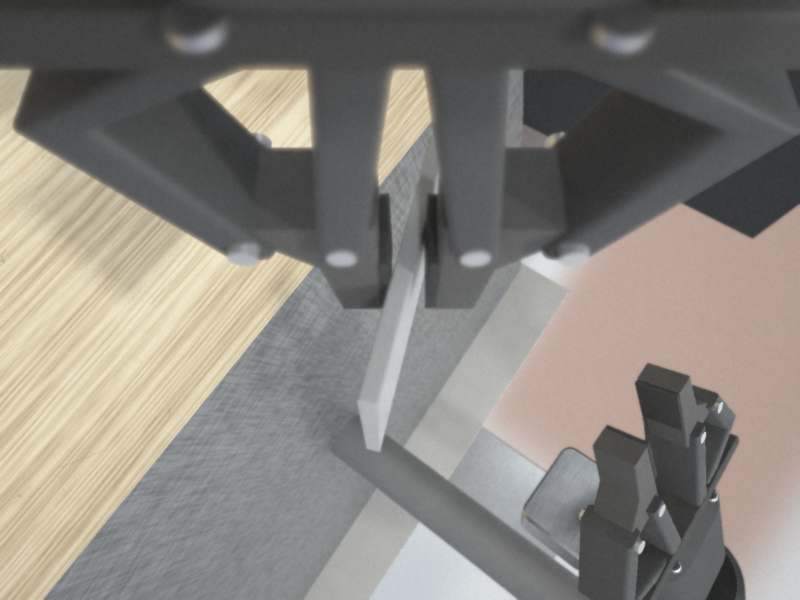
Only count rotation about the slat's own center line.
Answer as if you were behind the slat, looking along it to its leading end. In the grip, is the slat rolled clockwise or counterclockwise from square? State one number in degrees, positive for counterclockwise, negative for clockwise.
-13.4

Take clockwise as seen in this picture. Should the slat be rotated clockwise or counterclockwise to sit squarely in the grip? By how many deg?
13.4° counterclockwise

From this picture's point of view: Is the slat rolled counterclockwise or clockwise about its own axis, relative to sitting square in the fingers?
Clockwise
